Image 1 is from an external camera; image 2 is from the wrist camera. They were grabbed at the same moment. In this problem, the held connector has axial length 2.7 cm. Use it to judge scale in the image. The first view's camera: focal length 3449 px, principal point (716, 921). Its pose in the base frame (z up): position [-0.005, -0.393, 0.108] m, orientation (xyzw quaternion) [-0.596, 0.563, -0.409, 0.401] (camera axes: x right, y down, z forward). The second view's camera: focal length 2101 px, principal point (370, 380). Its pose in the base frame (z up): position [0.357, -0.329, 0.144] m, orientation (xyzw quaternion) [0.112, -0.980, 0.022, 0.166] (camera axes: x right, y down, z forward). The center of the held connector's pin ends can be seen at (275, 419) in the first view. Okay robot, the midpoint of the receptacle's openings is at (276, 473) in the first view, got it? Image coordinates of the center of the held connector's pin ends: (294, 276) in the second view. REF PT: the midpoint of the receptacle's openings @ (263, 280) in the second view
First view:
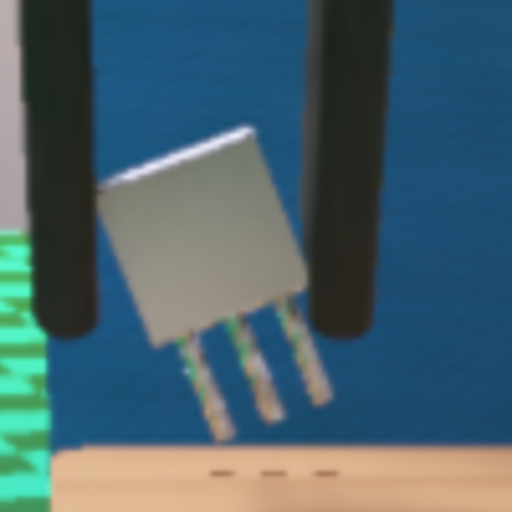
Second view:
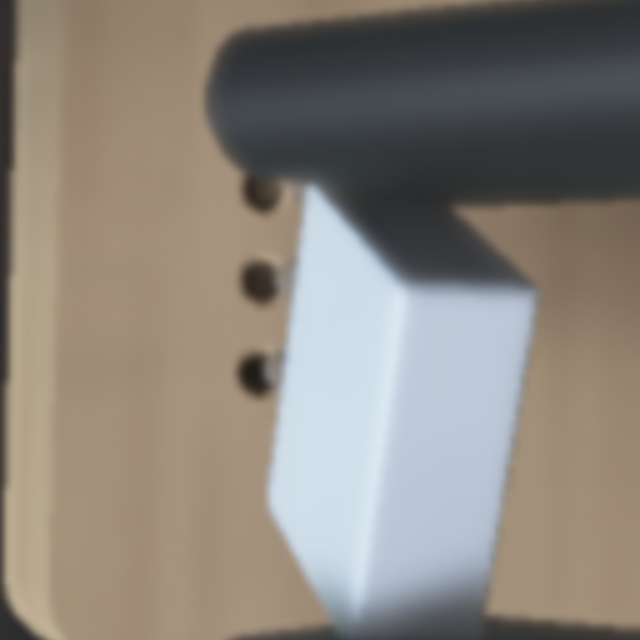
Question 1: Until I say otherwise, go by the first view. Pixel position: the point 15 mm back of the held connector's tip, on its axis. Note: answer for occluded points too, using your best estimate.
(217, 274)
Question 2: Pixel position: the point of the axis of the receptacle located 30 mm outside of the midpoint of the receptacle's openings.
(273, 163)
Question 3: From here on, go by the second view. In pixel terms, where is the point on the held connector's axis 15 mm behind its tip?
(369, 376)
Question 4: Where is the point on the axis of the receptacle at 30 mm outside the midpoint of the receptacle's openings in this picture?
(465, 245)
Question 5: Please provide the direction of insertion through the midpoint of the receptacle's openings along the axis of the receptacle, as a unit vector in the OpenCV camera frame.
[-0.33, 0.01, 0.94]
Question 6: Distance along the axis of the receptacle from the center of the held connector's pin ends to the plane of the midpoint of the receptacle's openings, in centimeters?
0.54 cm
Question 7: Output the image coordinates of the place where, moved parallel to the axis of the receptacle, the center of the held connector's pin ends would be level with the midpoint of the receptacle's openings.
(265, 281)
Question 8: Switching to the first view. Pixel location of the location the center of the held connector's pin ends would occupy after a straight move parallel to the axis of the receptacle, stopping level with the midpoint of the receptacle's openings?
(276, 473)
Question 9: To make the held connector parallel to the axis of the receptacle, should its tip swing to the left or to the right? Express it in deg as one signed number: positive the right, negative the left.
-21
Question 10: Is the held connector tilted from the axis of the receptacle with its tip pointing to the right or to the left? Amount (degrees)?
21 degrees right
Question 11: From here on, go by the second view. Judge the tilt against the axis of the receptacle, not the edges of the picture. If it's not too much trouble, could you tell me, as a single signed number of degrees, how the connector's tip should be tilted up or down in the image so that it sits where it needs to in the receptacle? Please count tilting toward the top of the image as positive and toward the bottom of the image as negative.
-20°
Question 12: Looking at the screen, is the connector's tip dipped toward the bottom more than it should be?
No
